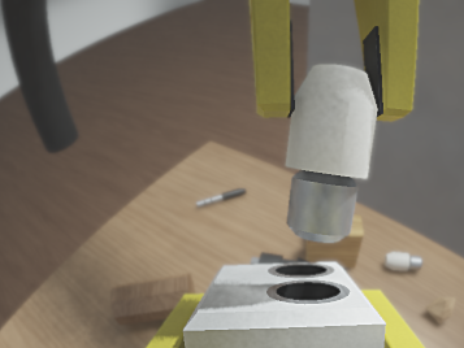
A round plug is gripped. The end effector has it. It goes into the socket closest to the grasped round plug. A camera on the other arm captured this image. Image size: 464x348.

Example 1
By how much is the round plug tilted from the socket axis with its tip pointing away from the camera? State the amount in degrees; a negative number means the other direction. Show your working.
If it were straight, the round plug would be seen about 82° from end-on
It's seen about 77° from end-on
Its back end leans 82 - 77 = 5° towards the camera, so its tip points away from the camera
So: +5

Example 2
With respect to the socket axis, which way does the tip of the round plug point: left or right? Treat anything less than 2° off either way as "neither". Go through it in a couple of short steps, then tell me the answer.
Tip at [317, 236]
30 mm back along its center line: [336, 95]
If it were straight, that would be at [314, 96]
The difference has a component of 21.6 px right
At about 4.93 px/mm, that's 21.6 / 4.93 = 4.4 mm
Its back end leans asin(4.4 / 30) = 8° that way, so its tip points left
So: Left
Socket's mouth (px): [308, 290]
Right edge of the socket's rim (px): [340, 290]
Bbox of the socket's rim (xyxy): [276, 282, 340, 300]
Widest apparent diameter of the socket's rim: 64 px
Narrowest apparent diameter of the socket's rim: 19 px
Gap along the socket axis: 12.0 mm
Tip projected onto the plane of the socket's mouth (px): [317, 290]
